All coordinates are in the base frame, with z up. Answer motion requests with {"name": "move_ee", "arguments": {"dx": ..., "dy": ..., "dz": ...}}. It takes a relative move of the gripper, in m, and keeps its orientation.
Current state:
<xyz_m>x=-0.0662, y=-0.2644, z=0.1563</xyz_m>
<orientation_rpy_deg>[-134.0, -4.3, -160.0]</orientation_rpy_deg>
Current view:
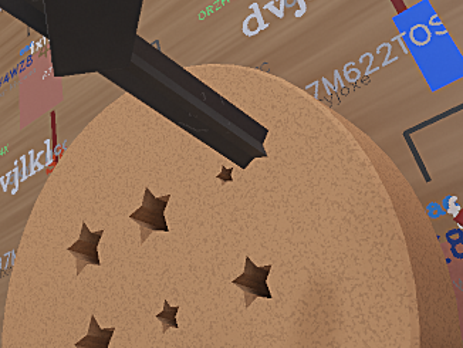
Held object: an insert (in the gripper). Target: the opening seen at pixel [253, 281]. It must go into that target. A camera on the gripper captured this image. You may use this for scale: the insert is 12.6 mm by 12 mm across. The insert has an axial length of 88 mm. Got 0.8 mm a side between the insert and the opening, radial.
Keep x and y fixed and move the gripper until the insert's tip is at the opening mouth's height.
{"name": "move_ee", "arguments": {"dx": 0.0000, "dy": 0.0000, "dz": -0.0408}}
